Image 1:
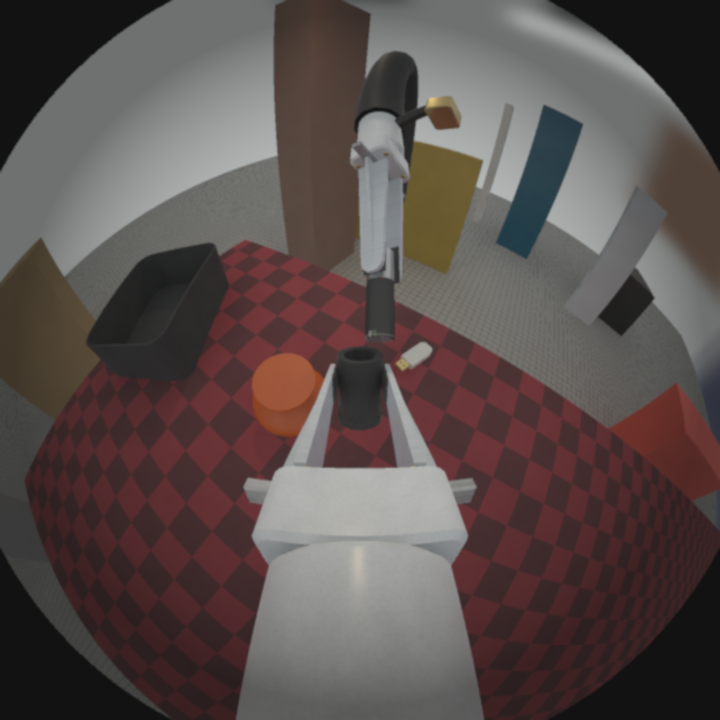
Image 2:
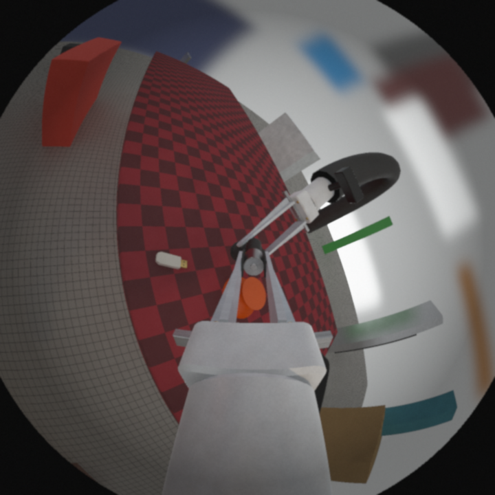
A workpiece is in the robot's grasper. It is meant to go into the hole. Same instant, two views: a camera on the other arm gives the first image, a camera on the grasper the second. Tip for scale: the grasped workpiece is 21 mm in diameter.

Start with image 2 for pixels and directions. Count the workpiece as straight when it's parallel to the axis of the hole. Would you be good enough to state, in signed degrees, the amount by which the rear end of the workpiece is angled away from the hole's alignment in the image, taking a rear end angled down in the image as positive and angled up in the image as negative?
+20°

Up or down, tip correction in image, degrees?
Down 20°

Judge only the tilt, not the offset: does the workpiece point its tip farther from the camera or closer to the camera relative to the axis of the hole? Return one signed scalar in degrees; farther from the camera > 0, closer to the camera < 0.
+25

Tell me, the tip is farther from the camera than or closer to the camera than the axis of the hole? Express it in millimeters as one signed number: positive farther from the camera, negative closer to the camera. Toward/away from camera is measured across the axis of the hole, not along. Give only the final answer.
-7

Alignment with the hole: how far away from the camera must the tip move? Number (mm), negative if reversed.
+7

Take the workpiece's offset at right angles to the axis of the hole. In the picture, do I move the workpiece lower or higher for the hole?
Move it lower in the picture.

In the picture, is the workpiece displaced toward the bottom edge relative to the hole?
No

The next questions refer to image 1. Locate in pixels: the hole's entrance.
(359, 353)

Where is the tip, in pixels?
(379, 339)

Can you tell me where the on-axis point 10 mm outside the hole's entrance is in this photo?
(359, 340)

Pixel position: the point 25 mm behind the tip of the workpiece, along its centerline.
(380, 306)

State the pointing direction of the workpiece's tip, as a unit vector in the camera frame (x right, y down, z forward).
[-0.03, 0.99, -0.14]

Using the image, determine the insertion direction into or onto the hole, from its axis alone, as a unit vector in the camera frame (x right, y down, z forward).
[0.00, 0.92, 0.39]

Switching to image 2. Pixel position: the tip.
(253, 245)

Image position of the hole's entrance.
(253, 253)

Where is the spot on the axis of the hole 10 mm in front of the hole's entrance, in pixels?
(257, 254)

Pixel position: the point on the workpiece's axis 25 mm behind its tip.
(253, 251)

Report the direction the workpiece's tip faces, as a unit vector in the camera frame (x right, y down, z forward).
[0.04, -0.33, 0.94]

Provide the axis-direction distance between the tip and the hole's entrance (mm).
12

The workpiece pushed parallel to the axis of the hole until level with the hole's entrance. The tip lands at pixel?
(250, 244)

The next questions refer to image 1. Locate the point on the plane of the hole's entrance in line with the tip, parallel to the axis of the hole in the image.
(379, 355)

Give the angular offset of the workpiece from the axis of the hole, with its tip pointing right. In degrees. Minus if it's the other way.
-1

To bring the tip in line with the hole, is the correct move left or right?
left

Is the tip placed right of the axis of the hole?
yes
